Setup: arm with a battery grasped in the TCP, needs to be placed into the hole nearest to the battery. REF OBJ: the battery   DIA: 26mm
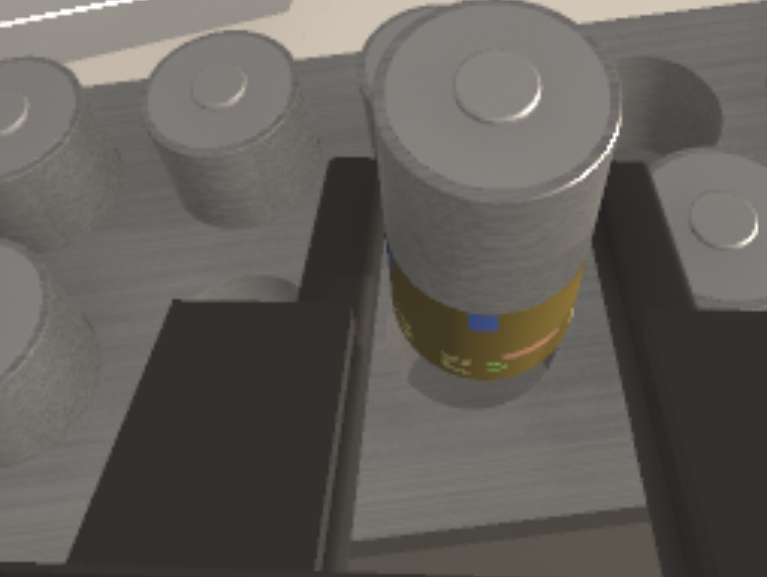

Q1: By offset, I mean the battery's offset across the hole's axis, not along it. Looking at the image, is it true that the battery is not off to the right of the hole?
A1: No

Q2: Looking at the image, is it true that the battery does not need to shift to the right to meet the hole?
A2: Yes

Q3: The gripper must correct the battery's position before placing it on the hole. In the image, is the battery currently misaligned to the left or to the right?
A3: To the right

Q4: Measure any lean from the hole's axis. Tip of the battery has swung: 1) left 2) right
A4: 1

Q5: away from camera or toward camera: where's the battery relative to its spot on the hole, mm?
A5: toward camera, 1 mm

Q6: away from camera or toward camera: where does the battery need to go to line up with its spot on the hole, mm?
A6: away from camera, 1 mm

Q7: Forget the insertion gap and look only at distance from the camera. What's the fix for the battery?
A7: Move it away from the camera.

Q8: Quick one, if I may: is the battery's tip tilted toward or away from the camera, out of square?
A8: Away
